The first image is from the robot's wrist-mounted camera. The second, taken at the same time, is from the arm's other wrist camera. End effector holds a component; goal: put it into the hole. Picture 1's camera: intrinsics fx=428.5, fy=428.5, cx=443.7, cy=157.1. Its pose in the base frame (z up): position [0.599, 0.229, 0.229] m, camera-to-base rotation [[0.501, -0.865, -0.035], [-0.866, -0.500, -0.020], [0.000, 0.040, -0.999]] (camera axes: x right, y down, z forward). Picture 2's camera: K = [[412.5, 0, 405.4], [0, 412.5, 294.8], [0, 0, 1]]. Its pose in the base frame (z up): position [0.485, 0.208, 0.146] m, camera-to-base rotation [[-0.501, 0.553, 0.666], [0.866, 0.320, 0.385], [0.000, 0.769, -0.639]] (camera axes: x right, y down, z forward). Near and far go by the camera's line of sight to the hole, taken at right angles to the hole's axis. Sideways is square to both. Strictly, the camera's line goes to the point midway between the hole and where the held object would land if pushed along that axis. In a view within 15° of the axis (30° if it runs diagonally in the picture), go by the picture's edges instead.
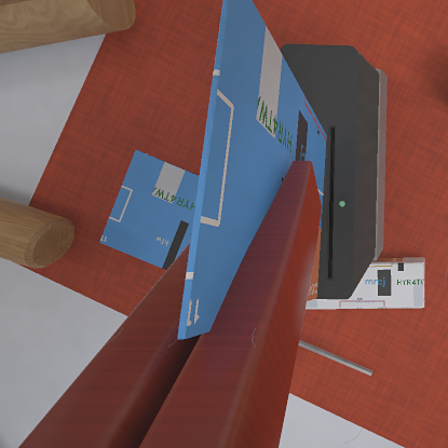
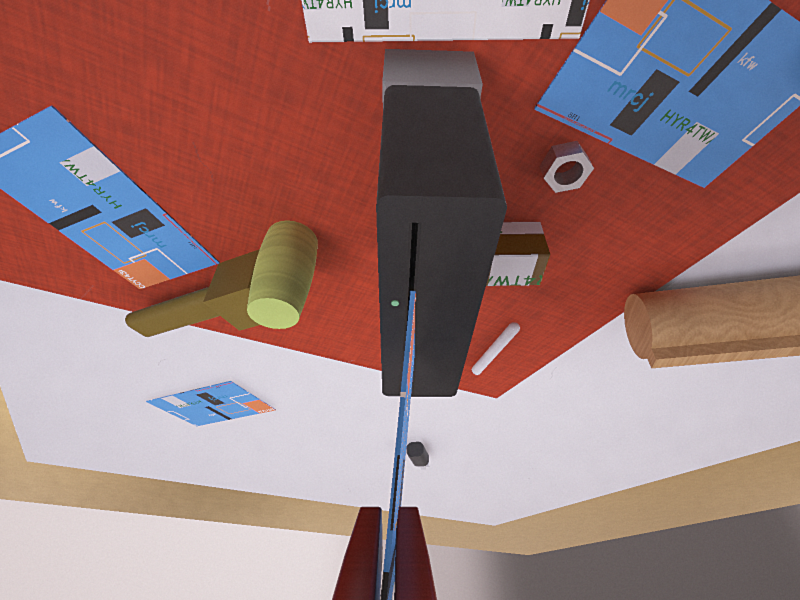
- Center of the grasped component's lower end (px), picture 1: [320, 212]
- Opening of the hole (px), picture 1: [330, 203]
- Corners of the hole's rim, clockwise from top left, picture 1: [330, 129], [334, 129], [331, 275], [327, 275]
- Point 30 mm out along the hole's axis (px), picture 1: [303, 218]
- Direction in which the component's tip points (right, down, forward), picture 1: [-0.09, 0.26, 0.96]
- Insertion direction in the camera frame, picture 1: [0.00, -0.04, 1.00]
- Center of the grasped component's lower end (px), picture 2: [412, 333]
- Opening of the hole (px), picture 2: [410, 302]
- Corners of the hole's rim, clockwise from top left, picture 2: [411, 228], [418, 228], [409, 354], [405, 354]
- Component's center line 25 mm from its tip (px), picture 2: [403, 438]
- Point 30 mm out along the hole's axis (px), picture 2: [411, 408]
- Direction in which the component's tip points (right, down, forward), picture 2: [0.09, -0.92, 0.38]
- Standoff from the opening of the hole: 10.9 mm
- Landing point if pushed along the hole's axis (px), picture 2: [412, 299]
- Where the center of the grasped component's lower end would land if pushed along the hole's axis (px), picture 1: [329, 207]
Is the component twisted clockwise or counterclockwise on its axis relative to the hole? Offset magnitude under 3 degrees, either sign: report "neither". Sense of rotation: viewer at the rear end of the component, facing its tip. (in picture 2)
neither
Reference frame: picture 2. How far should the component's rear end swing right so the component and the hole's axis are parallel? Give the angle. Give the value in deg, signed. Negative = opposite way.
+6
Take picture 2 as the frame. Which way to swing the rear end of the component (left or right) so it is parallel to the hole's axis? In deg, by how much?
6 degrees right
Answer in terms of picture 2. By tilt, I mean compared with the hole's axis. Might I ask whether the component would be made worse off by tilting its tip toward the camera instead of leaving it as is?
Yes
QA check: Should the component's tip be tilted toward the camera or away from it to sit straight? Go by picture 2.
The tip should be tilted 17° away from the camera.
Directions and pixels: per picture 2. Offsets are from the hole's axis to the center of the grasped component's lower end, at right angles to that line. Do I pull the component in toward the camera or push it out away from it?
Push it out away from the camera, 1.5 mm.
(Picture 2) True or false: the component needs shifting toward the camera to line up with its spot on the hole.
False
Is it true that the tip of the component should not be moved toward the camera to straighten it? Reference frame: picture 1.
No
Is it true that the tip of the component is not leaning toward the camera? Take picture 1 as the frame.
Yes
